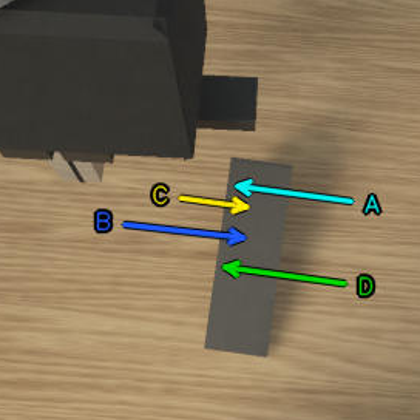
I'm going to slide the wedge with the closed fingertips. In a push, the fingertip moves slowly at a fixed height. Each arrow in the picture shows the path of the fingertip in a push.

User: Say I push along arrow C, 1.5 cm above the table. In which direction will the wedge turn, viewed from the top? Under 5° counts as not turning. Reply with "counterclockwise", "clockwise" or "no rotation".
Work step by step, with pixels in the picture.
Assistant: The push goes from (180, 198) to (246, 206).
In the picture, it goes mostly right.
The center of mass is at (252, 237).
The push's line passes above the center of mass.
Pushing right, above the center of mass, turns it clockwise.
Answer: clockwise
